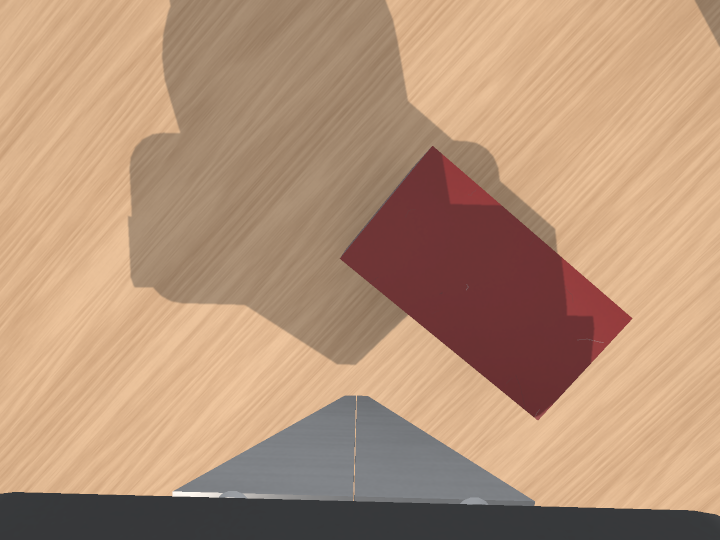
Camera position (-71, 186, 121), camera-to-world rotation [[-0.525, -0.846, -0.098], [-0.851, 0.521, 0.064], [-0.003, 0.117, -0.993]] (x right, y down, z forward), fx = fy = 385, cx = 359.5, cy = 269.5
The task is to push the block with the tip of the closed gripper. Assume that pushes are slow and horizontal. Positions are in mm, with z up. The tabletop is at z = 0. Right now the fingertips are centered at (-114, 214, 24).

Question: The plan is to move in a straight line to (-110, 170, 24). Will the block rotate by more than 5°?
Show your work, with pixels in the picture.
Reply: The push goes from (355, 421) to (490, 322).
In the picture, it goes mostly right.
The center of mass is at (468, 279). Projected to the push's height, it's at (475, 283).
The push's line passes below the center of mass.
Pushing right, below the center of mass, turns it counterclockwise.
Answer: Yes
